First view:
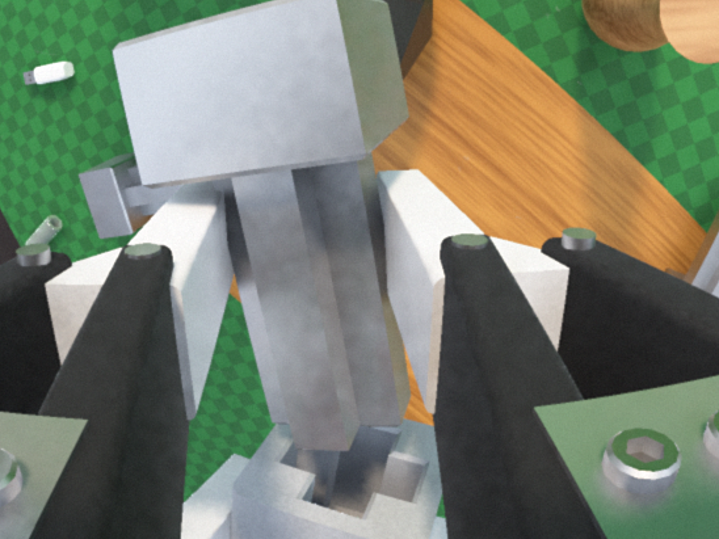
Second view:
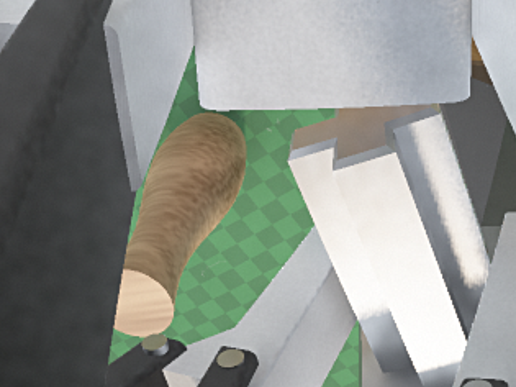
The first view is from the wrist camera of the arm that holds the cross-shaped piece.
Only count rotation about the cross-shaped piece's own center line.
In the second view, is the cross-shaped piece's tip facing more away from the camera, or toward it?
toward
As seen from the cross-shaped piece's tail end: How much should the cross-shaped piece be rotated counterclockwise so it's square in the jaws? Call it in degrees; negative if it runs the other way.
19.6
